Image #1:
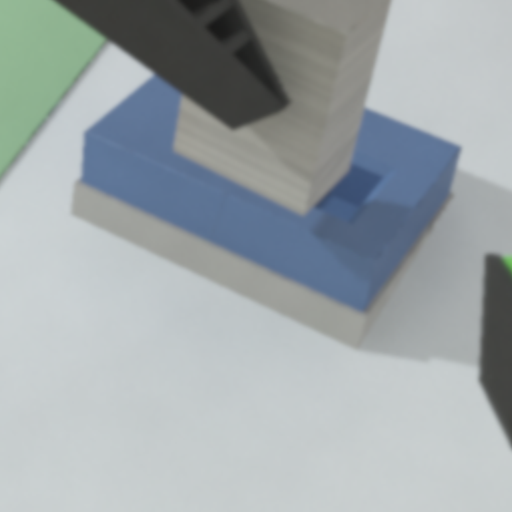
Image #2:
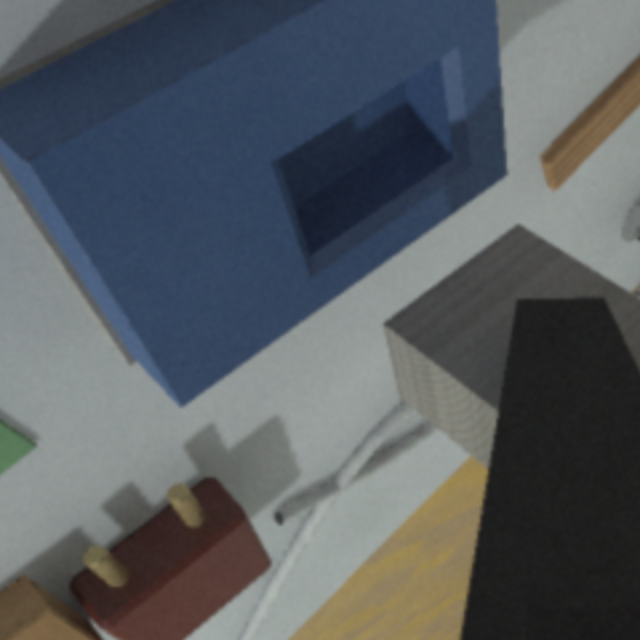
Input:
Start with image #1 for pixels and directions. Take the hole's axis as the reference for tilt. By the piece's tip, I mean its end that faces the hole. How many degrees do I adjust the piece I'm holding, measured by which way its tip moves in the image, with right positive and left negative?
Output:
2°
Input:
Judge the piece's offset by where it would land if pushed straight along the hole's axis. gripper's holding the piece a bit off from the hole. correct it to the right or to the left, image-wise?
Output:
to the right
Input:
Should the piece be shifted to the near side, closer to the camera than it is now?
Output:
No
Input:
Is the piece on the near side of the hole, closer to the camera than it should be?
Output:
Yes
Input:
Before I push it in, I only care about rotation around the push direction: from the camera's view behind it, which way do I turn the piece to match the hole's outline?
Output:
Counterclockwise
